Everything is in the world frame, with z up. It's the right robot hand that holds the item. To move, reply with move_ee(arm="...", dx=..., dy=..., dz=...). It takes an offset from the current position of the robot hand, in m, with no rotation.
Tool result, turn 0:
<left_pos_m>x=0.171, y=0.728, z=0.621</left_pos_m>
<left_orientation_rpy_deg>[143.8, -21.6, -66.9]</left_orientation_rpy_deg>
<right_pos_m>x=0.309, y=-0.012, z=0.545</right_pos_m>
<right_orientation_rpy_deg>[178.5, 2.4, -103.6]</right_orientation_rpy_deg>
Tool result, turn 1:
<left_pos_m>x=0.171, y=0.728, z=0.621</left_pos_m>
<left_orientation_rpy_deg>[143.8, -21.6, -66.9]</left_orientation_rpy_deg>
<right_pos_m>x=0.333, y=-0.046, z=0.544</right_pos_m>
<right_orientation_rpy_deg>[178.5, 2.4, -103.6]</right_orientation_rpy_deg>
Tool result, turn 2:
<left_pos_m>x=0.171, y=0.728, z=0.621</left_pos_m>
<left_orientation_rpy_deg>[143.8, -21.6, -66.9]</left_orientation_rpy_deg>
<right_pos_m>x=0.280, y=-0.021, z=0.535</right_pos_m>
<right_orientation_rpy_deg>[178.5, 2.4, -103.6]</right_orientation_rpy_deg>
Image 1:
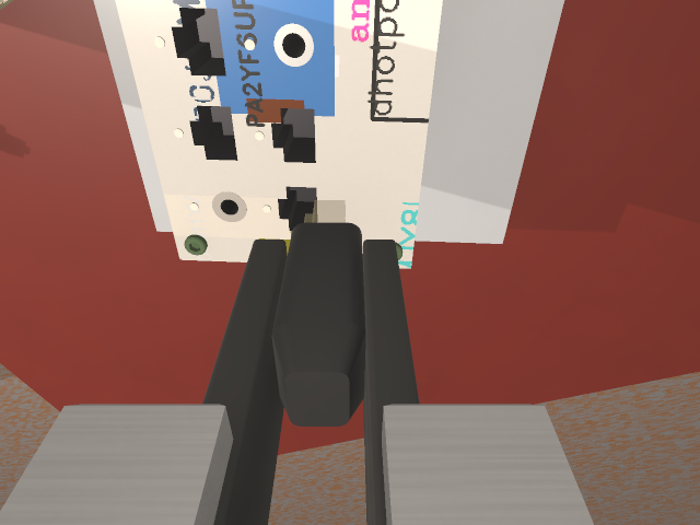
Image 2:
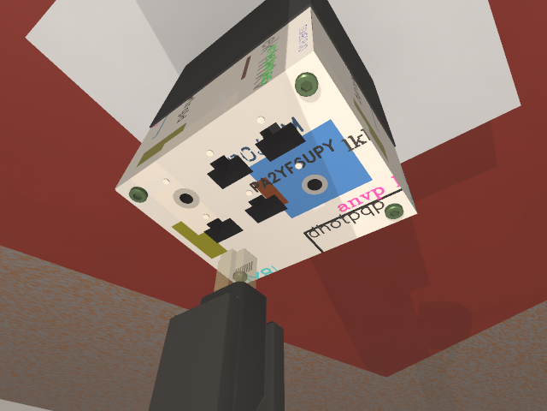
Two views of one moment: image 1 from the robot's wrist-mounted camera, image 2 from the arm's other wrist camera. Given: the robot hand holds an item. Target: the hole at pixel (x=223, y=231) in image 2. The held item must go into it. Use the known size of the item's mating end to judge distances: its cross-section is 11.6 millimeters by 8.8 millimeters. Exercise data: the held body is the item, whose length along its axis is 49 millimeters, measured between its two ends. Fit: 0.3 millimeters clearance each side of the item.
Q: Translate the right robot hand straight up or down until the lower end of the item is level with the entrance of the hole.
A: move_ee(arm="right", dx=0.000, dy=0.000, dz=-0.008)
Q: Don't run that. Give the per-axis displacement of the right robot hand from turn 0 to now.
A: x=-0.029, y=-0.009, z=-0.010
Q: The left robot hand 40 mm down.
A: move_ee(arm="left", dx=0.000, dy=0.000, dz=-0.040)
